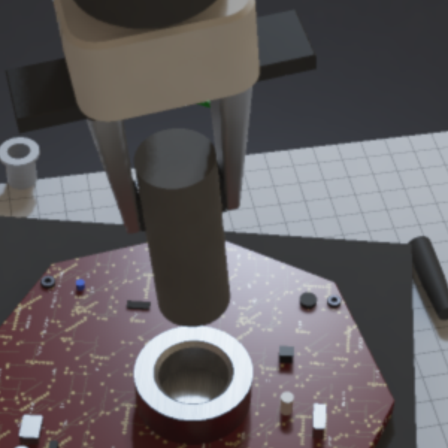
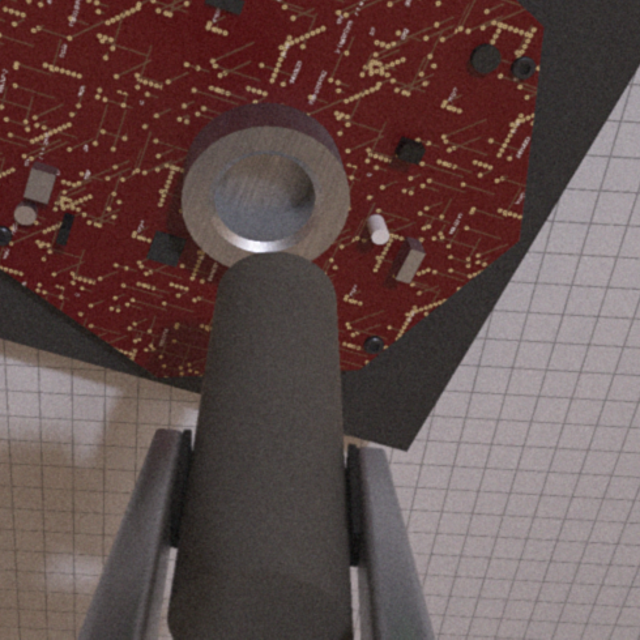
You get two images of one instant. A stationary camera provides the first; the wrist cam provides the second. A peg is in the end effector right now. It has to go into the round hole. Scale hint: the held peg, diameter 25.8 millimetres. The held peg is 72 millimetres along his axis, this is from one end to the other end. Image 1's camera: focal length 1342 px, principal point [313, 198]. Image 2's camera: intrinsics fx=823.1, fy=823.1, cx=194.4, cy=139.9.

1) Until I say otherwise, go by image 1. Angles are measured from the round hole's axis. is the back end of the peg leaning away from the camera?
no

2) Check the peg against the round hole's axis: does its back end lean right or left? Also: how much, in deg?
5° left

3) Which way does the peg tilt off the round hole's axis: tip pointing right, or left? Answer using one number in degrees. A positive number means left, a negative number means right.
-5
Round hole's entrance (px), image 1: [193, 371]
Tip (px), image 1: [194, 297]
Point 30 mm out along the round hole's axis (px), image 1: [193, 319]
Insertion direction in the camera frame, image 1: [-0.06, 0.71, 0.70]
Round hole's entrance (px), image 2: [265, 203]
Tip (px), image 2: [276, 300]
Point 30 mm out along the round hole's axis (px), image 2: [272, 267]
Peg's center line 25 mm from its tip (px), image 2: [271, 384]
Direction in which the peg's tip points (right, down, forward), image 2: [0.12, -0.46, 0.88]
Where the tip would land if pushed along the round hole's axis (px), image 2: [265, 204]
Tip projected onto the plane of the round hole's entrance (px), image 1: [193, 372]

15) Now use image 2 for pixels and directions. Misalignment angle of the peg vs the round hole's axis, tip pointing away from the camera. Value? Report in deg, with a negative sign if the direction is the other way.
-2

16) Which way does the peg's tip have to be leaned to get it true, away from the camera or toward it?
Away
